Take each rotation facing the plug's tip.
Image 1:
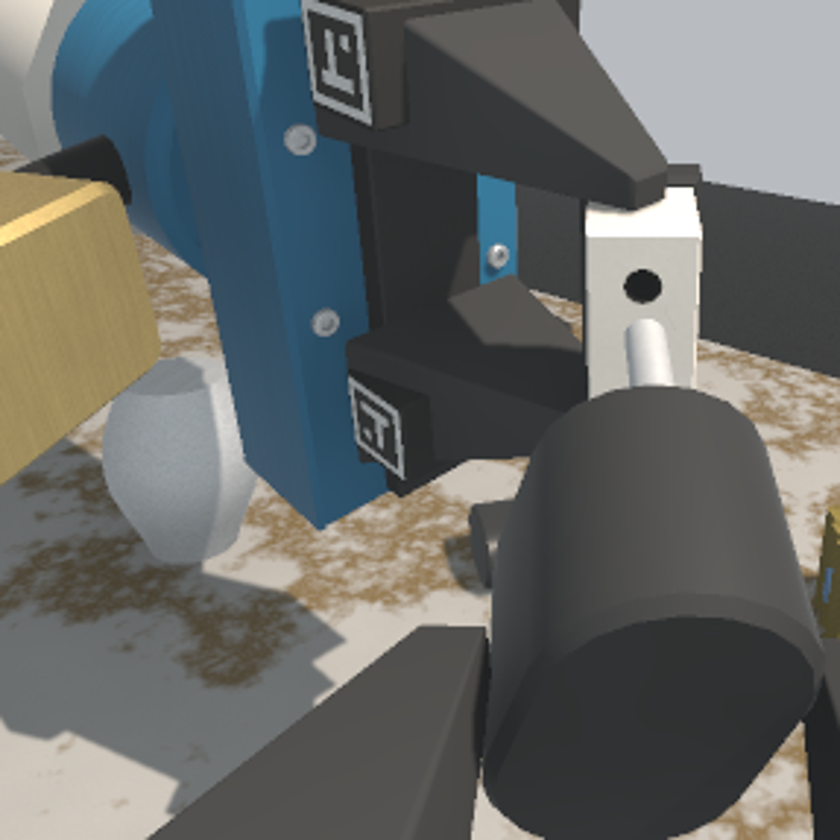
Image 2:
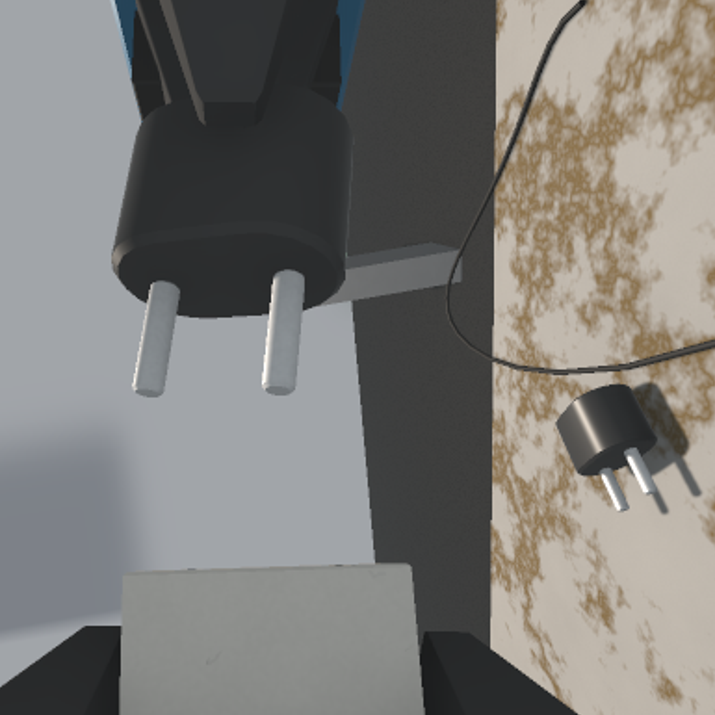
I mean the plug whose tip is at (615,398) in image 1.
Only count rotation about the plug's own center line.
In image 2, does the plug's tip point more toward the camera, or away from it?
toward
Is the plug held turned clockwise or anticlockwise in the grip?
anticlockwise
